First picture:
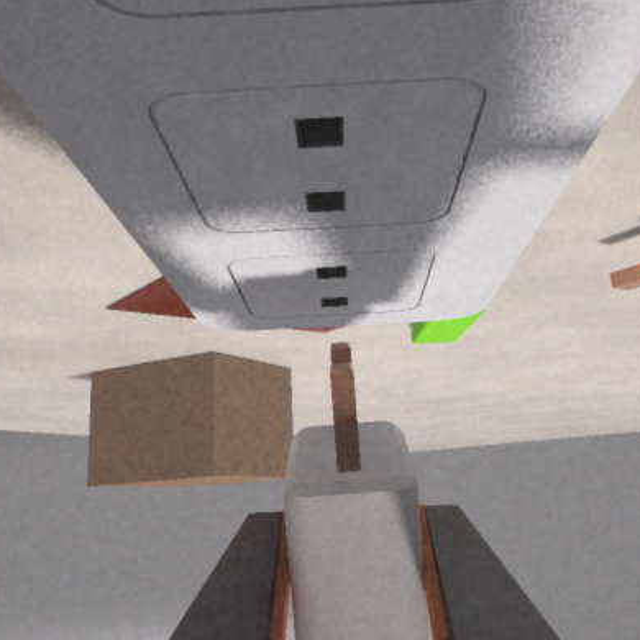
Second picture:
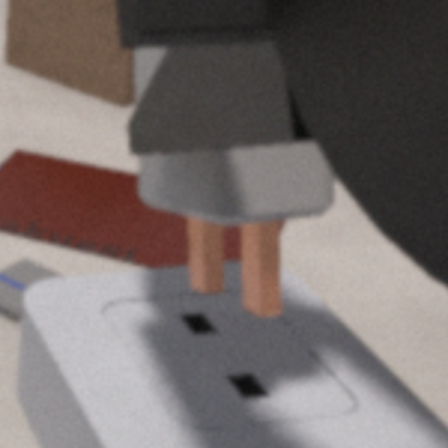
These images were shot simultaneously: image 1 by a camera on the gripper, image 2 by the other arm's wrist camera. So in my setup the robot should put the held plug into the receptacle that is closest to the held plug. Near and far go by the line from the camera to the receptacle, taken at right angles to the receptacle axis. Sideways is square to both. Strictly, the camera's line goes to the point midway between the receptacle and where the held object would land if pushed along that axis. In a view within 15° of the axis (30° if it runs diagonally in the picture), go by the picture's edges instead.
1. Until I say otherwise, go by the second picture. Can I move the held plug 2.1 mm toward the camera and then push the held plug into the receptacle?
Not yet. That move goes the wrong way. Swing the held plug's back end 11° right and 17° toward the camera, pivoting on its tip. Shift the held plug 2.1 mm away from the camera. Then slide it straight in.
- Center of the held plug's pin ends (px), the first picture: (340,354)
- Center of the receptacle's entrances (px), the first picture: (333,288)
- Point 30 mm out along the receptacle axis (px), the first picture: (341,449)
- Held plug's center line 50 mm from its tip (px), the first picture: (360,618)
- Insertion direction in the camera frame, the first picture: [-0.05, -0.95, 0.30]
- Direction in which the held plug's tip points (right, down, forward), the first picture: [-0.07, -1.00, -0.05]
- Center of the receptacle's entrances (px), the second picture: (222,353)
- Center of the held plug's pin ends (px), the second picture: (233,301)
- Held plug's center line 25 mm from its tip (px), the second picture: (229,170)
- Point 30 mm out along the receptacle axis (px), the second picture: (247,217)
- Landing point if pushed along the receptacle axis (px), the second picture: (222,359)
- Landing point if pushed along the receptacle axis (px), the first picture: (337,285)

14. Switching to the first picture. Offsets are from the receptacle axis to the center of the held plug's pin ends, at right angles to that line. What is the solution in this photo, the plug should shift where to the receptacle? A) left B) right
A

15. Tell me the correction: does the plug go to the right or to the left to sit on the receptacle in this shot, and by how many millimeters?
To the left, 0.8 millimeters
